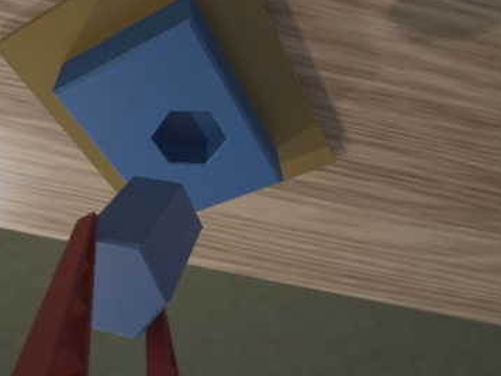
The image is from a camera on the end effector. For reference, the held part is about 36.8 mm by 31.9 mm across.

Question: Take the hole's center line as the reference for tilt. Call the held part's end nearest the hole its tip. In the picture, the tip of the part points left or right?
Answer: right

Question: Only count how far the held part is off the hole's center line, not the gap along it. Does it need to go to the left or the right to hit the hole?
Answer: right

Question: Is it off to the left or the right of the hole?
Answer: left

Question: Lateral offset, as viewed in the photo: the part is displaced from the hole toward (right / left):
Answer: Left

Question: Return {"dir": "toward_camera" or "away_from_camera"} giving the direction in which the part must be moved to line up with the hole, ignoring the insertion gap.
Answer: {"dir": "away_from_camera"}

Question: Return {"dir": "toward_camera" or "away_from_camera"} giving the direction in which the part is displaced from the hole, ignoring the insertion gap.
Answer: {"dir": "toward_camera"}

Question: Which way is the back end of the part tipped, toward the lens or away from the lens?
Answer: Toward the lens

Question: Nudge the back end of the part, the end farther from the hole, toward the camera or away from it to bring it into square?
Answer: Away from it
